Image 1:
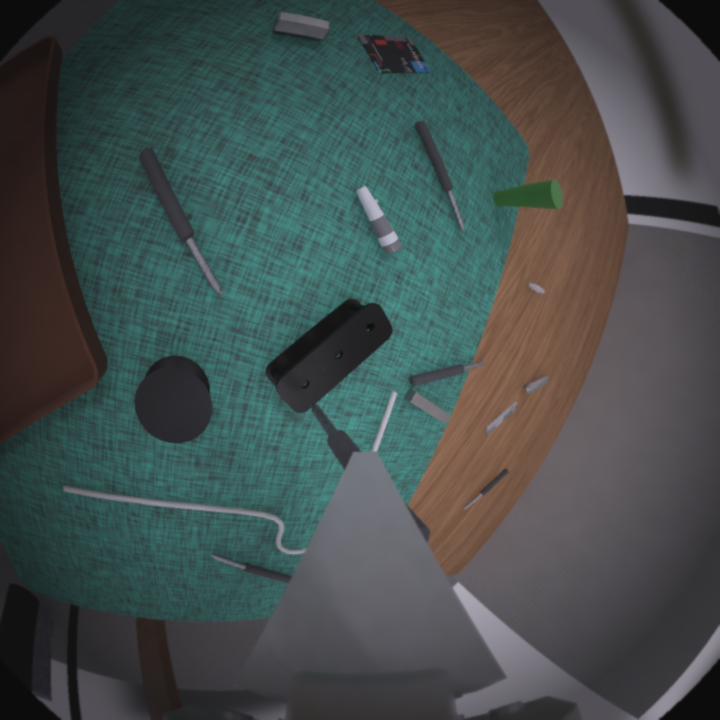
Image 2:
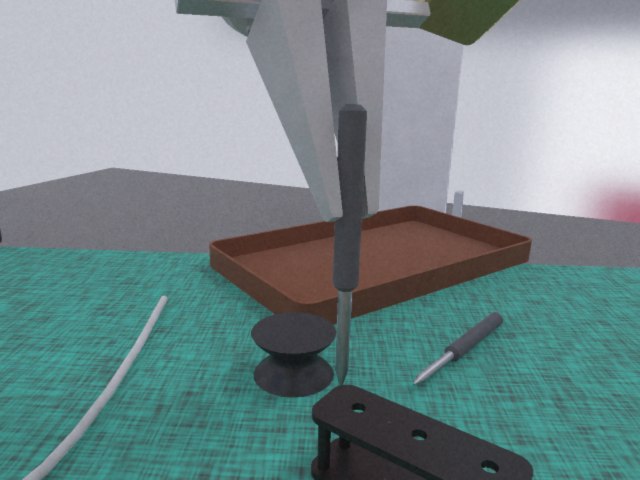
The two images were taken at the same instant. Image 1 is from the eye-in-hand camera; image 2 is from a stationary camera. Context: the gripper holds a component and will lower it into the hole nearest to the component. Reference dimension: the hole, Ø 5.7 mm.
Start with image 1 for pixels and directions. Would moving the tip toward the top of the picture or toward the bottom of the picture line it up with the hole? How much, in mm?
up, 8 mm
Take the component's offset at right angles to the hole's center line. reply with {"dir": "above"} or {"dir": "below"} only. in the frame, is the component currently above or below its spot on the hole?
{"dir": "below"}
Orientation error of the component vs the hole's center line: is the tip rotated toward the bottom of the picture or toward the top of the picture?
down
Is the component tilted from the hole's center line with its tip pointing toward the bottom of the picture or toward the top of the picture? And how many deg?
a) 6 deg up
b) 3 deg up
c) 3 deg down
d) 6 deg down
c
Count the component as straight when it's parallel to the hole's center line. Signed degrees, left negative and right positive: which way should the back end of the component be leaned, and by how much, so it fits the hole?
+6°
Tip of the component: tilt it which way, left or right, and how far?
6° to the left
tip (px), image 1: (312, 404)
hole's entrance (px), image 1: (304, 383)
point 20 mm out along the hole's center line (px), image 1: (317, 397)
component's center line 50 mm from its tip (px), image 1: (346, 452)
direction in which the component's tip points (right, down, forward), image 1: [-0.40, -0.24, 0.88]
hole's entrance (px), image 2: (358, 407)
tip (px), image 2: (341, 387)
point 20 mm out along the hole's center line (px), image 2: (361, 362)
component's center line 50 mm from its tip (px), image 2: (346, 256)
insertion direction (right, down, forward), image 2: [-0.02, 0.94, 0.34]
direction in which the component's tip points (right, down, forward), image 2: [-0.03, 0.97, 0.23]
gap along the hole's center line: 11 mm
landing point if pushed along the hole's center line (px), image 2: (340, 412)
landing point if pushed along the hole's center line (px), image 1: (305, 396)
